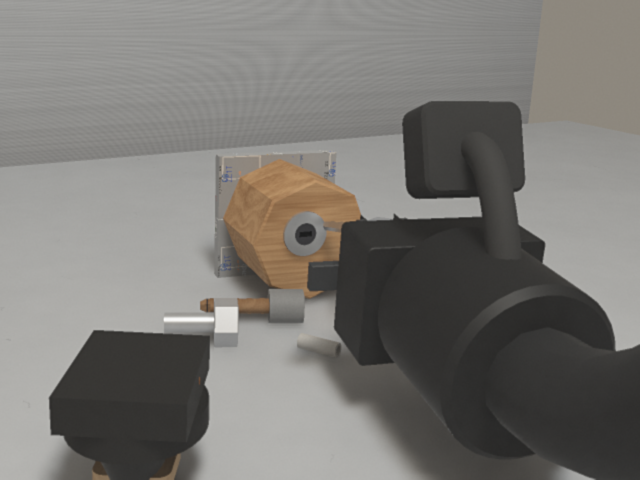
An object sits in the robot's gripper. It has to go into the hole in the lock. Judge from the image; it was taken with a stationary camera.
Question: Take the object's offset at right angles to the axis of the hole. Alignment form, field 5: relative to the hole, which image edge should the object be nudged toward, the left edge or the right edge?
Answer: Left edge

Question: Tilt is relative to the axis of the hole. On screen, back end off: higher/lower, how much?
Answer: Higher, 9°

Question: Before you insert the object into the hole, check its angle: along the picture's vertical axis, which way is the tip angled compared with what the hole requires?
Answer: Down

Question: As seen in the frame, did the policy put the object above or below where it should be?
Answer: Above

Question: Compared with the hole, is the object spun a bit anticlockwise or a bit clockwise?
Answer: anticlockwise

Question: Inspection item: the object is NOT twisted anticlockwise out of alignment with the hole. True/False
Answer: False

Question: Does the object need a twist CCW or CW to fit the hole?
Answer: It needs a 28° twist CW.

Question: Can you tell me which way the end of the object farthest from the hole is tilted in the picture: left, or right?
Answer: Right

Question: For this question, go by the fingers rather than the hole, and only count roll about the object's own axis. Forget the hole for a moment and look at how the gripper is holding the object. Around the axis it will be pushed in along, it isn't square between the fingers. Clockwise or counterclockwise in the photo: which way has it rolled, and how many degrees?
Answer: counterclockwise, 30 degrees
